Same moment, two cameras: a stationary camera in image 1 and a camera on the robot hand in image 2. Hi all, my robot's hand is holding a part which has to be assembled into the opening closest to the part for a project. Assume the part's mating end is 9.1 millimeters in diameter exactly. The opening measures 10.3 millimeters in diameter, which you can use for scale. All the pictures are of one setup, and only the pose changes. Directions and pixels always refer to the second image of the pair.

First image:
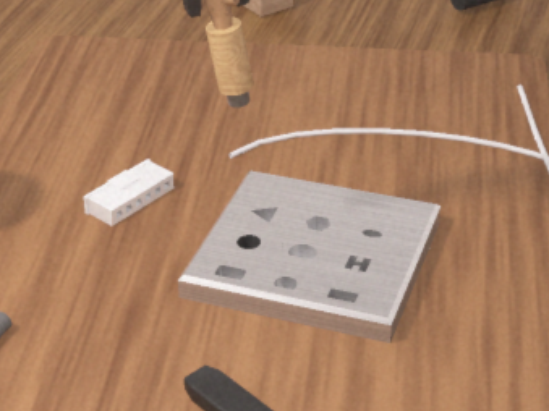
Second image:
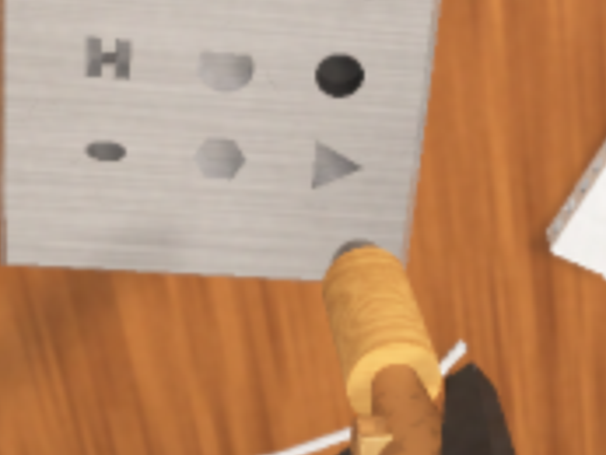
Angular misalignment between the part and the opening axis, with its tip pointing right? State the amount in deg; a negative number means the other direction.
-8

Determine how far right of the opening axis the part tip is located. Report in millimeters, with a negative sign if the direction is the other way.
2.8

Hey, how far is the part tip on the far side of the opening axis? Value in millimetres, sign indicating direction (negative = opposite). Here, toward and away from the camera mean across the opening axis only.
2.6

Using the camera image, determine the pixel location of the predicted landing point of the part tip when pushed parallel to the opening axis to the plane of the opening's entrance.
[353, 86]

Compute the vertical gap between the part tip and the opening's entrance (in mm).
66.6

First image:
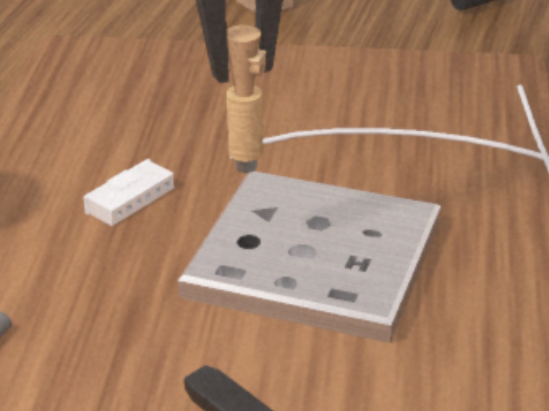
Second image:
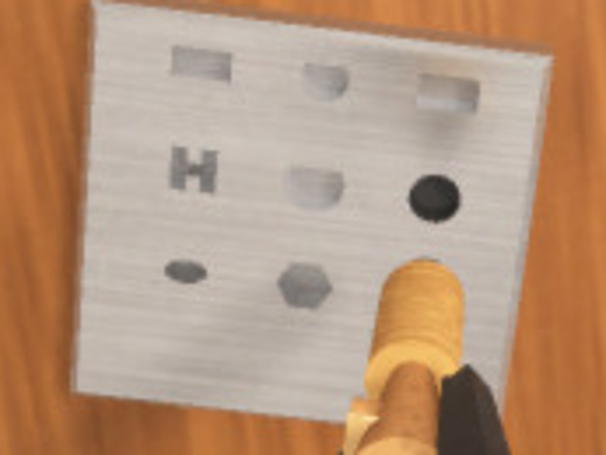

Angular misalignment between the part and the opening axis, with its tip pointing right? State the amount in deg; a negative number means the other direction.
0

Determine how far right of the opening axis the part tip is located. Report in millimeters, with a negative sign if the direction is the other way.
0.0

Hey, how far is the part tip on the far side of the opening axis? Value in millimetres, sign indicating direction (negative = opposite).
0.0

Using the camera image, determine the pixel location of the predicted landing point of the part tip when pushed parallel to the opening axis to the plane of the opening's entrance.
[434, 198]

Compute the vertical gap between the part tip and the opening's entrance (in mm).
37.6

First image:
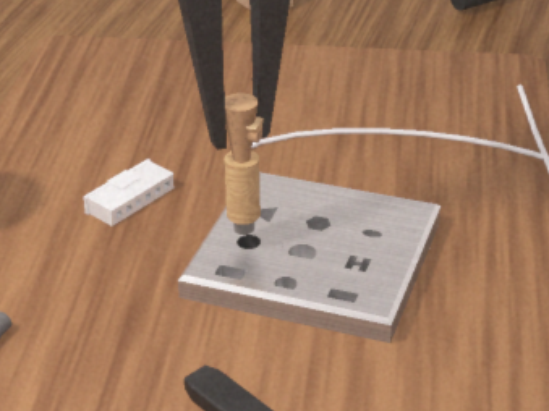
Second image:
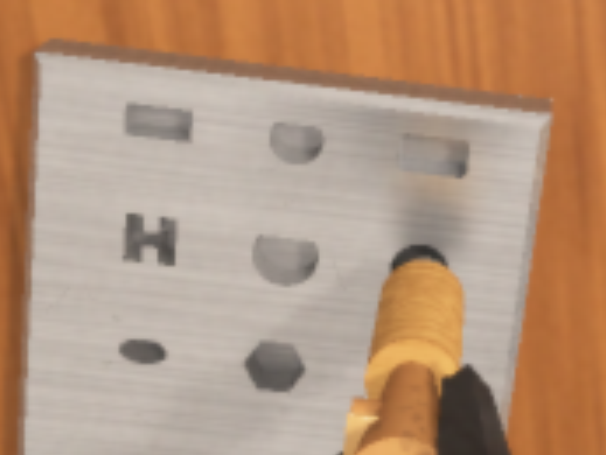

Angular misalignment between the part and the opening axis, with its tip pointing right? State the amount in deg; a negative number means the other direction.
0

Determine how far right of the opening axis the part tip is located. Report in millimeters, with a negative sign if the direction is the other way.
1.1

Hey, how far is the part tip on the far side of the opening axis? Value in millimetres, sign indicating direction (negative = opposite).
-2.1

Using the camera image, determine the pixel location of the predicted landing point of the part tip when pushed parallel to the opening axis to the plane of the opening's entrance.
[427, 261]

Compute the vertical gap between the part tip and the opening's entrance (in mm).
7.9
